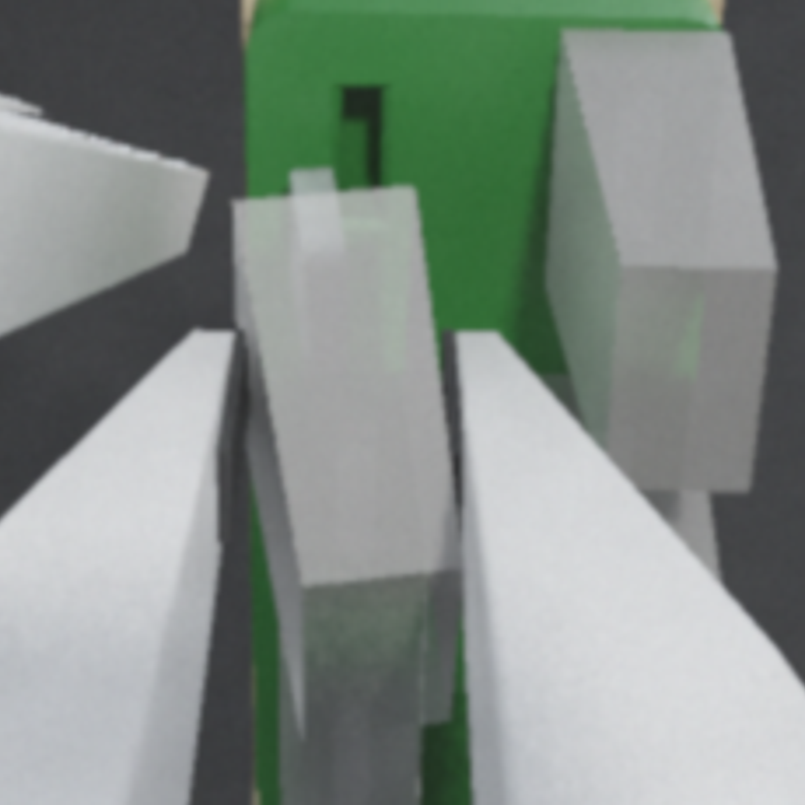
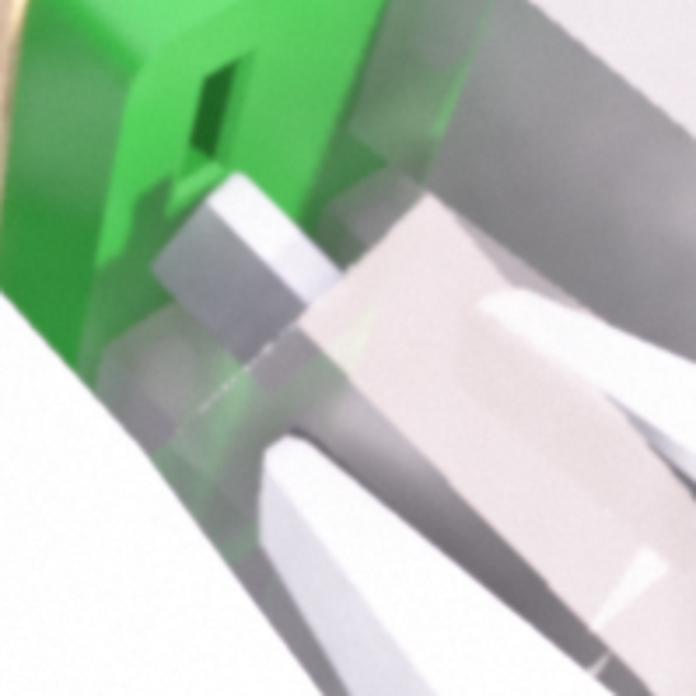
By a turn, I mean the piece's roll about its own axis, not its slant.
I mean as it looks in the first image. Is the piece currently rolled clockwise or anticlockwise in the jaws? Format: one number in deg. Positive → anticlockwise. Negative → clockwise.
-1

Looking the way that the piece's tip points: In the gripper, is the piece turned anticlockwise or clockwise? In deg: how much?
clockwise, 1 degree
